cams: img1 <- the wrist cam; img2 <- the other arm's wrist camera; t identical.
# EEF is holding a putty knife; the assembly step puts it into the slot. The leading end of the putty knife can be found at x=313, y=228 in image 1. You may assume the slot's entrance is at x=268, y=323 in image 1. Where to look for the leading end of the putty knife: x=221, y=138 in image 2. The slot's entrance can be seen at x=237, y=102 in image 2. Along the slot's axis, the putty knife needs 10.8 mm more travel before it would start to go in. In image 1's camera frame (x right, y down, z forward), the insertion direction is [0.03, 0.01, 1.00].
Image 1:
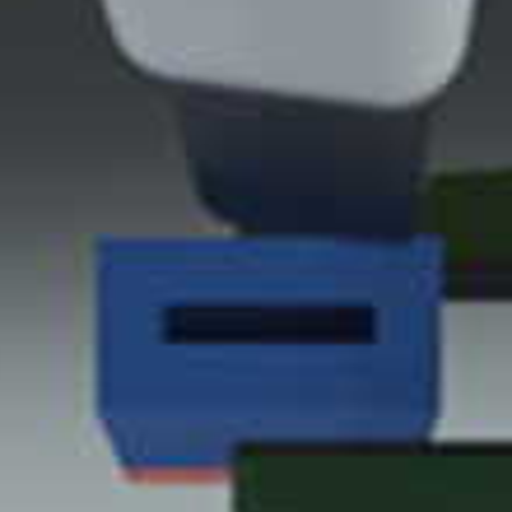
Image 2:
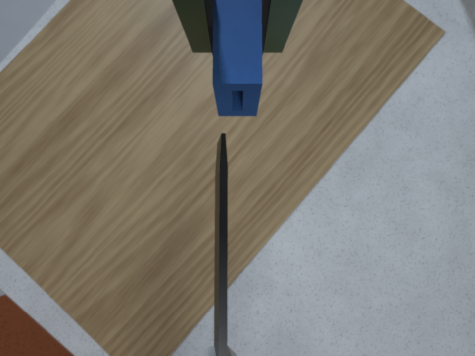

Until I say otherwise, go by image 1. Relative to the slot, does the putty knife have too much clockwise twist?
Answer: Yes.
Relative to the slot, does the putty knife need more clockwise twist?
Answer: No.
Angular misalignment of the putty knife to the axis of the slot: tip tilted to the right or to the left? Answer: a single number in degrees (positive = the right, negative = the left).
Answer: 2
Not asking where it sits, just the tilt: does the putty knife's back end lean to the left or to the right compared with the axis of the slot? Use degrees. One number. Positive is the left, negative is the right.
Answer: 2
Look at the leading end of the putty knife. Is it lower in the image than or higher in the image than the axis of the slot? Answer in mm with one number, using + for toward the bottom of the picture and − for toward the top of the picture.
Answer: -4
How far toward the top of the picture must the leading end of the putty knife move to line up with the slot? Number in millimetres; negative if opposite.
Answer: -4
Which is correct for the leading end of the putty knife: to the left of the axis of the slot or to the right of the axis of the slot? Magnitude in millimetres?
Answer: right, 3 mm
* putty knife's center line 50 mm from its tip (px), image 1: x=293, y=14
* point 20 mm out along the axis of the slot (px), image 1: x=266, y=267
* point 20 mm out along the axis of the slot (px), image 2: x=237, y=175
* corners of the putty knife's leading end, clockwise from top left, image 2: x=221, y=132, x=225, y=132, x=220, y=143, x=217, y=143
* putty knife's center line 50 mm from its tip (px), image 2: x=219, y=344
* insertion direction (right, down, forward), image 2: [0.00, -0.99, 0.14]
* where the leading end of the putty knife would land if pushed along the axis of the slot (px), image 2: x=221, y=97
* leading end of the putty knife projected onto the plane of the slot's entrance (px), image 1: x=312, y=261
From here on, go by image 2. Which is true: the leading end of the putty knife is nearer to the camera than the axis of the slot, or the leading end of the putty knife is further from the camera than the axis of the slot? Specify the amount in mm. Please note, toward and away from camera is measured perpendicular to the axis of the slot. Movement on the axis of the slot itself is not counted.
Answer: nearer, 3 mm
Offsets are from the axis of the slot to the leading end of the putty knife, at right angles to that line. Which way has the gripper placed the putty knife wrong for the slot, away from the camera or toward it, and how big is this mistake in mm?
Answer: Toward the camera, 3 mm.
